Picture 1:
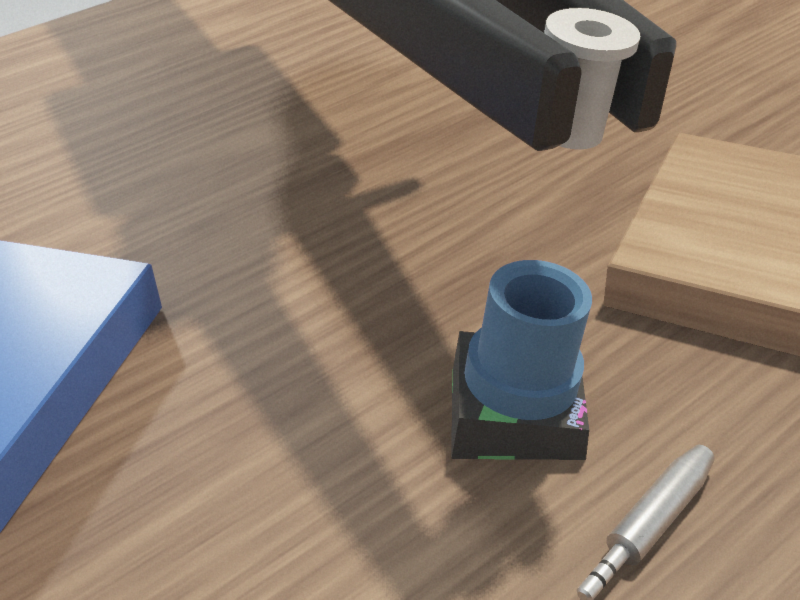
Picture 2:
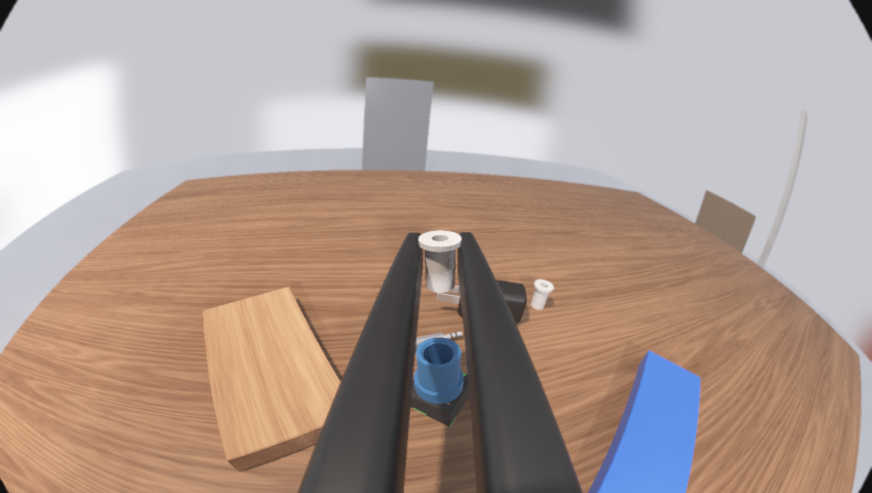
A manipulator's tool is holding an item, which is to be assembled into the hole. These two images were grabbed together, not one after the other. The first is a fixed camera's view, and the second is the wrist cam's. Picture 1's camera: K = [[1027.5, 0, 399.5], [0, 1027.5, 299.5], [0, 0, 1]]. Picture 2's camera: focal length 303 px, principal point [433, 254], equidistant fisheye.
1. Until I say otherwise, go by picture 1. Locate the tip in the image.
[570, 132]

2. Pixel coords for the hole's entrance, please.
[540, 291]

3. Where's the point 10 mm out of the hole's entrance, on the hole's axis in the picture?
[549, 253]

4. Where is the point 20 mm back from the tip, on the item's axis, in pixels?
[592, 29]

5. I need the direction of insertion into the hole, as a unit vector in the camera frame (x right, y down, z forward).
[-0.08, 0.76, 0.64]

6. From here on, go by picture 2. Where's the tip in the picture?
[440, 284]

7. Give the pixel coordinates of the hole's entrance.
[438, 351]

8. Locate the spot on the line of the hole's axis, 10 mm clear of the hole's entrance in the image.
[438, 335]

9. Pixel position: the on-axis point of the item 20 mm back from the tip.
[439, 238]

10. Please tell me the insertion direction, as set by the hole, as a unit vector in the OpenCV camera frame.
[0.02, 0.91, 0.42]

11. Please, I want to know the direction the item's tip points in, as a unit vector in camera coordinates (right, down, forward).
[0.02, 0.91, 0.42]

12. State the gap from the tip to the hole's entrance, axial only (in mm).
37.6 mm

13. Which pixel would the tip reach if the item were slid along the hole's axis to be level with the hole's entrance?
[440, 352]

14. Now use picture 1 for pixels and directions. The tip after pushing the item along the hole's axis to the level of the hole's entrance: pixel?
[535, 290]

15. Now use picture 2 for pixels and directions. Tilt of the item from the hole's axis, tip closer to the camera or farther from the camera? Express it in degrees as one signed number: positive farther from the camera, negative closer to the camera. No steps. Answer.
0

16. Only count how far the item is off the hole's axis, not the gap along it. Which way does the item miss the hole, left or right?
right
